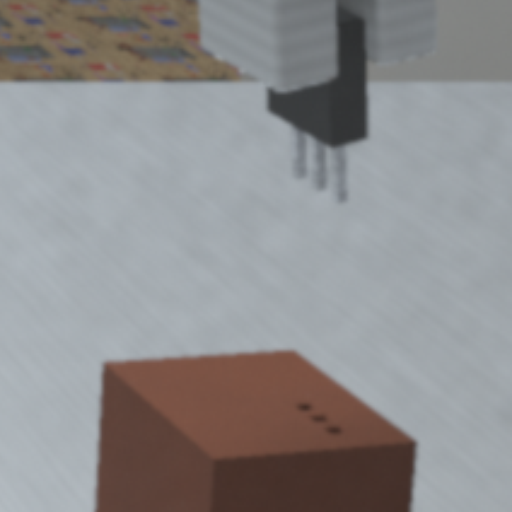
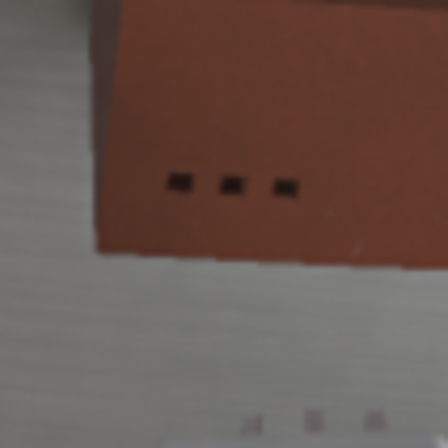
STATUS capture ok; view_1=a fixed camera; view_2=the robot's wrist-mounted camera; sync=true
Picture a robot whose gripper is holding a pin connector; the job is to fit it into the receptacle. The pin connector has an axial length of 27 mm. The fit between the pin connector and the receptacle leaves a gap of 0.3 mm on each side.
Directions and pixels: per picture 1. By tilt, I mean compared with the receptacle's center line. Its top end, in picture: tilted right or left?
left

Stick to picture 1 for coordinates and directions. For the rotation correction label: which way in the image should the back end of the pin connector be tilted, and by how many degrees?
Right, 5.7°

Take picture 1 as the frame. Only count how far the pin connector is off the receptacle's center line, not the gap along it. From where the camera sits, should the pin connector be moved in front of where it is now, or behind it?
in front

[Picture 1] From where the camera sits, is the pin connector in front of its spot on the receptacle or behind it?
behind

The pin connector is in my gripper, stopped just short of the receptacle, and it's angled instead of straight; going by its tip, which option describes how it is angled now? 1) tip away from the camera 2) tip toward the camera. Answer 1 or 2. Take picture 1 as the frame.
1

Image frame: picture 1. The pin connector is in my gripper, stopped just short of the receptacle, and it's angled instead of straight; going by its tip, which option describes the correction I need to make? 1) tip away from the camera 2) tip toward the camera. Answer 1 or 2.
2

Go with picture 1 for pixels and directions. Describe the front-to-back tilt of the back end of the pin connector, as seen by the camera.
Leaning toward the camera

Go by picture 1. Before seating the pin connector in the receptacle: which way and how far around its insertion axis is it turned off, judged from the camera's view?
counterclockwise 8.8°

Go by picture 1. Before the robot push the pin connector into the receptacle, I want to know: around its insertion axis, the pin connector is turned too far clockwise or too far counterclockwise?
Too far counterclockwise

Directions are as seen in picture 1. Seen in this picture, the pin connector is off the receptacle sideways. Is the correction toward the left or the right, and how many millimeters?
Toward the right, 3 mm

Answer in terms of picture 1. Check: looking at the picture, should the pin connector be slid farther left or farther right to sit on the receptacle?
Farther right
